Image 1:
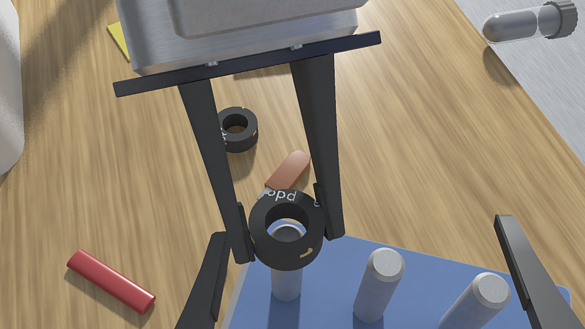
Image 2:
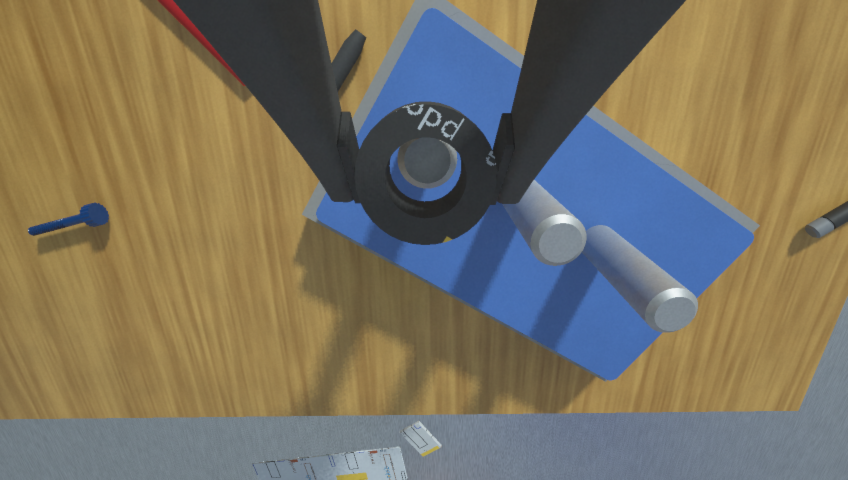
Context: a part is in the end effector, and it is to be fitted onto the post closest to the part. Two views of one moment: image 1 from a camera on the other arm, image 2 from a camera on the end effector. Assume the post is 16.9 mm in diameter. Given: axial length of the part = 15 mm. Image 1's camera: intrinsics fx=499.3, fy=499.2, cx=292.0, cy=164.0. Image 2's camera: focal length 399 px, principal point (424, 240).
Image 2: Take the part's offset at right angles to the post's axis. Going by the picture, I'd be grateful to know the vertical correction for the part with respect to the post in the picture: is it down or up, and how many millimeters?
Up, 0.9 mm
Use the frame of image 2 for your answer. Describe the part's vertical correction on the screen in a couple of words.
Move it up
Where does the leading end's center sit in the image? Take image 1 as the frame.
(286, 236)
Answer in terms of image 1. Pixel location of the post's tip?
(287, 238)
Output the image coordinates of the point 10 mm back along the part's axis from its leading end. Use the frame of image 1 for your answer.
(286, 226)
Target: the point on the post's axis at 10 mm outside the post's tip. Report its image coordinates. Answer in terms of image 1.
(287, 228)
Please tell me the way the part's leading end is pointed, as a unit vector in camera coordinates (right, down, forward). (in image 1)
[-0.02, 0.57, 0.82]
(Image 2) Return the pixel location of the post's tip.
(427, 160)
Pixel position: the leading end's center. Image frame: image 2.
(425, 166)
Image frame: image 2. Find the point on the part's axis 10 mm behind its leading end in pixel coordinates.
(425, 174)
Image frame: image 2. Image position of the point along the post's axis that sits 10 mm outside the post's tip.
(427, 167)
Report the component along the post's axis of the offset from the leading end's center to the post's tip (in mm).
3.7 mm
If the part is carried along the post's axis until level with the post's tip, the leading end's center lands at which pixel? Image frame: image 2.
(425, 164)
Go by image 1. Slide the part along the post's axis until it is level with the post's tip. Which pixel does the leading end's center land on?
(286, 240)
